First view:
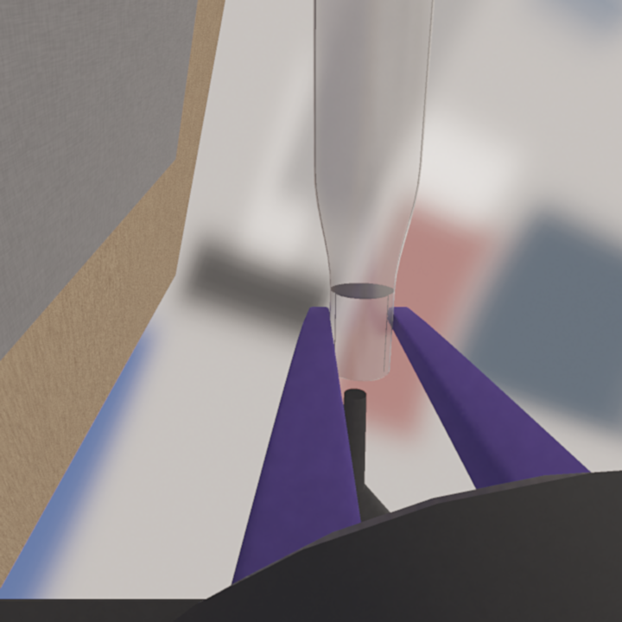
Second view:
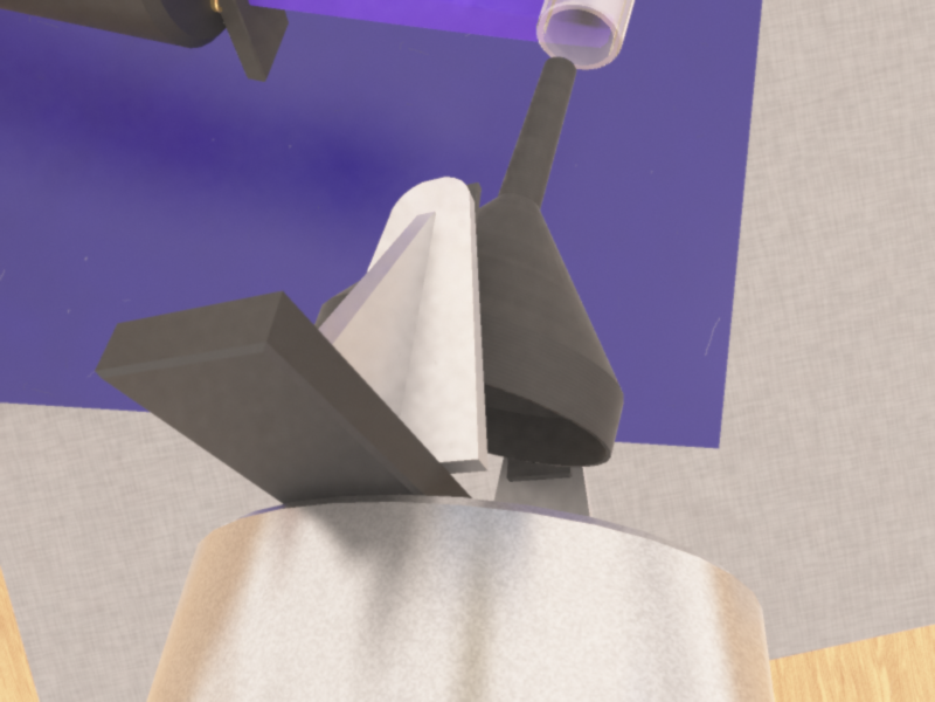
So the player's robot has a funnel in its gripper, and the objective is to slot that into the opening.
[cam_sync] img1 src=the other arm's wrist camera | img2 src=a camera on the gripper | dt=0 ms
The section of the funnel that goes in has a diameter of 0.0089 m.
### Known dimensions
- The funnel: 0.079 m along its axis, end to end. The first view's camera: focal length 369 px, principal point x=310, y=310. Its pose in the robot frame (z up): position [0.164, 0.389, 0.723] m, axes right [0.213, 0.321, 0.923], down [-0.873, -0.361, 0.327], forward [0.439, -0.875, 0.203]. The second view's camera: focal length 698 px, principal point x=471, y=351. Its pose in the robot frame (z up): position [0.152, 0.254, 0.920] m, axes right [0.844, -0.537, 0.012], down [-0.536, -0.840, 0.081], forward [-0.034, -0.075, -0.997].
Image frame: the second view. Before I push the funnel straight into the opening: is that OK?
Yes. It's lined up and straight, so guide it straight in.
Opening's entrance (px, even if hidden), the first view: x=359, y=368
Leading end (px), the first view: x=355, y=393
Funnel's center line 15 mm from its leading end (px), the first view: x=353, y=435
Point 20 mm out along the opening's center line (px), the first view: x=356, y=424
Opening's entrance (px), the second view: x=578, y=38
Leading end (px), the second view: x=560, y=69
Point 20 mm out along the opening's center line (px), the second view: x=555, y=113
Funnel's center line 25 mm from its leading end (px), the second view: x=530, y=166
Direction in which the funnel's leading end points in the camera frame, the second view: [0.28, -0.91, 0.30]
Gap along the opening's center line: 7.9 mm
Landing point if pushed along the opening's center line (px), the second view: x=569, y=40
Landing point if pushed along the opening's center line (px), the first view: x=356, y=370

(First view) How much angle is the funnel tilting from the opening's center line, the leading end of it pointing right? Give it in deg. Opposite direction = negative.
0
